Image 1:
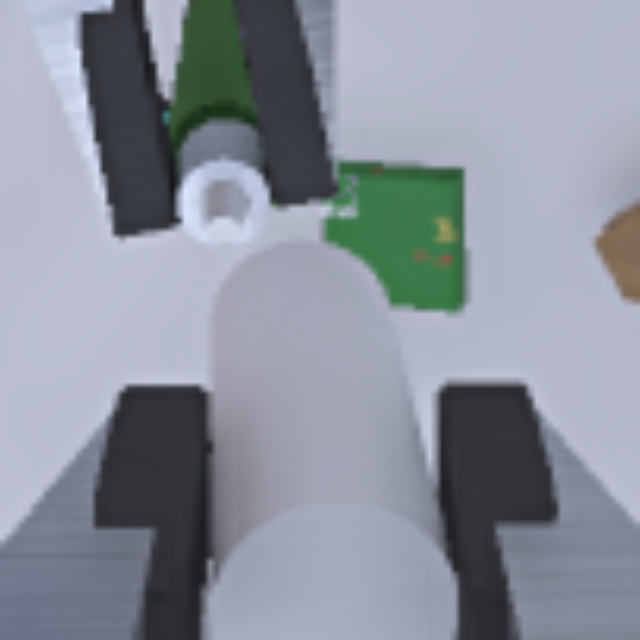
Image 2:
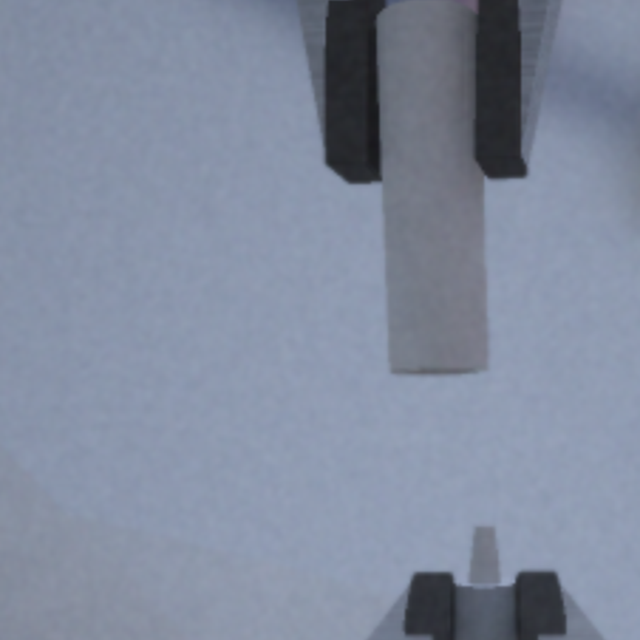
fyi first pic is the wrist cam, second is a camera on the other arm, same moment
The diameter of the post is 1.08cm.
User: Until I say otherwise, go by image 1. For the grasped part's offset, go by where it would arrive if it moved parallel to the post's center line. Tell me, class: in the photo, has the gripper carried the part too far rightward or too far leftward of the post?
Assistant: It has carried it too far rightward.
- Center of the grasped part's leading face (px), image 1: (300, 323)
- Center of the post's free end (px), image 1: (222, 231)
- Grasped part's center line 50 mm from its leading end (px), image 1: (332, 589)
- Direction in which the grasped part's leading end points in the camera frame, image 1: [-0.05, -0.30, 0.95]
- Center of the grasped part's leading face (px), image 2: (439, 372)
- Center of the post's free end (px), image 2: (484, 525)
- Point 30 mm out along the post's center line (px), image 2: (483, 336)
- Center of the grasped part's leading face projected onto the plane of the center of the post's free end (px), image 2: (440, 524)
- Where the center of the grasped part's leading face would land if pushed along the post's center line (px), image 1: (296, 235)
